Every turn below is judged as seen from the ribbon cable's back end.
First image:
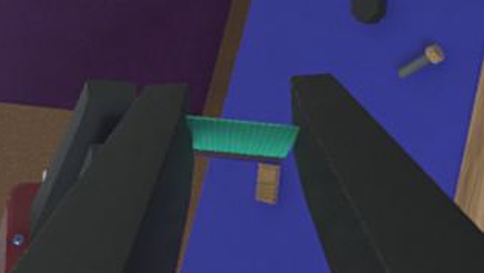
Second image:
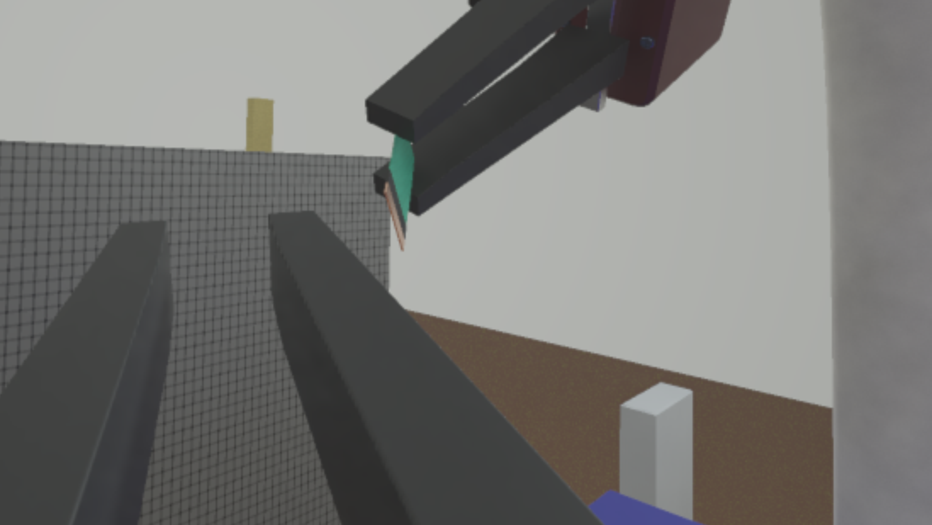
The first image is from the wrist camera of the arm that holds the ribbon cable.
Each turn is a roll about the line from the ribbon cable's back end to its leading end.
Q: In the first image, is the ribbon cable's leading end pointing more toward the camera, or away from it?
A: away
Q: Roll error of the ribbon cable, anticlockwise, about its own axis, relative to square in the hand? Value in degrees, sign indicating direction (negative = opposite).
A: -9
